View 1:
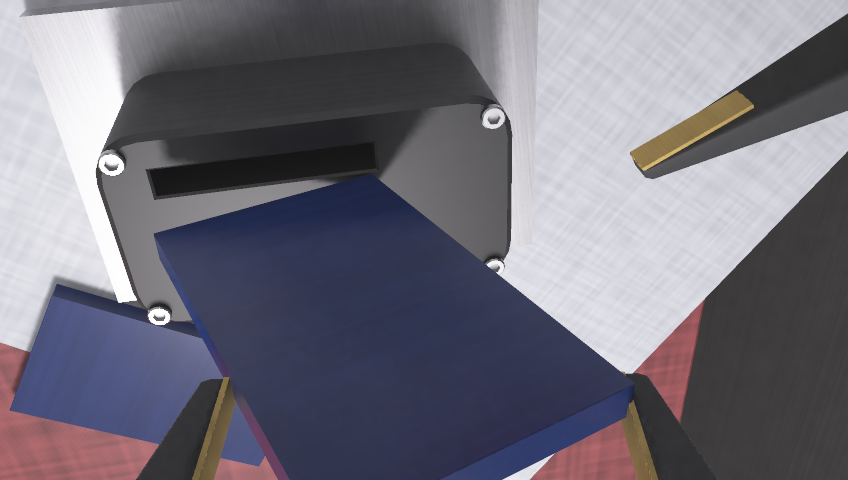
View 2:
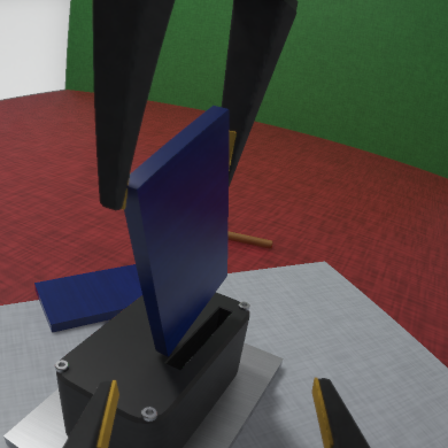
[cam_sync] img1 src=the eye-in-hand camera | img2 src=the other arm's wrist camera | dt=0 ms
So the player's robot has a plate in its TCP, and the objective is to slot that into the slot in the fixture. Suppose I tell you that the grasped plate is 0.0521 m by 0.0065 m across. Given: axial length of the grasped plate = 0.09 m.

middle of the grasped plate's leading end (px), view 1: (271, 213)
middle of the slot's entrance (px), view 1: (265, 170)
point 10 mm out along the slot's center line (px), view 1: (265, 190)
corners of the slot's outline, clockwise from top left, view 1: (148, 171), (373, 143), (376, 169), (156, 197)
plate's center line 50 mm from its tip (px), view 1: (367, 324)
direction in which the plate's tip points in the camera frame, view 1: [-0.50, -0.42, 0.75]
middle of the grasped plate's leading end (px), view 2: (193, 311)
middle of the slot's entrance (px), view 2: (202, 334)
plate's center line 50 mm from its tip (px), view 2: (186, 232)
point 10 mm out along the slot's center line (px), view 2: (204, 317)
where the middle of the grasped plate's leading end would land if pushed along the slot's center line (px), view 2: (191, 330)
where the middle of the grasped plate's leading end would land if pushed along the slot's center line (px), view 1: (271, 190)
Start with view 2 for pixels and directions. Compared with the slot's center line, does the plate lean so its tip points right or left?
right
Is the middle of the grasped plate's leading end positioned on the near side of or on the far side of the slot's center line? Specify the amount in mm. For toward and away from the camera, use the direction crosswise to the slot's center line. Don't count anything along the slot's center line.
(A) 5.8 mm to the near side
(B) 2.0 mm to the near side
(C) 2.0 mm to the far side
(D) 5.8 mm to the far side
C
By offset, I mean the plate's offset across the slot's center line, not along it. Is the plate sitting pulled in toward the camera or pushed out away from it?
Pushed out away from the camera, 2.0 mm.
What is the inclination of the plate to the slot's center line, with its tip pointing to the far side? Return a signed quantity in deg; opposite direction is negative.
20
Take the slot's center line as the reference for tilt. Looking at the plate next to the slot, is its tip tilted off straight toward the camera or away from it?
Its tip is tilted off away from the camera.
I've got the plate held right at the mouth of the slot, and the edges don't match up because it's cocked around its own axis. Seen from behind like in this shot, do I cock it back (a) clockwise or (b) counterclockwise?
b
